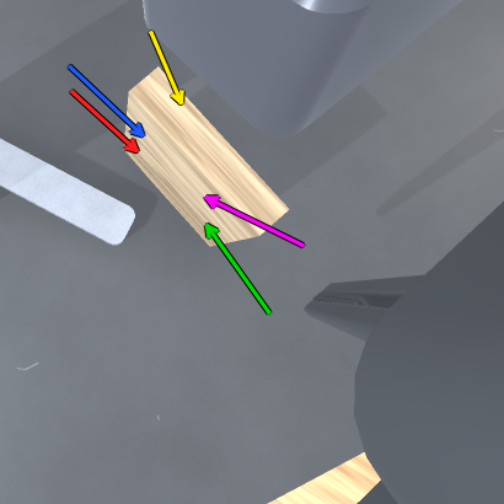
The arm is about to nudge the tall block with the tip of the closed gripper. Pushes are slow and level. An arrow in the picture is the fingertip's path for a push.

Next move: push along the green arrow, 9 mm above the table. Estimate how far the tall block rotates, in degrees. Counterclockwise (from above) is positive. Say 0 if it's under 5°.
0
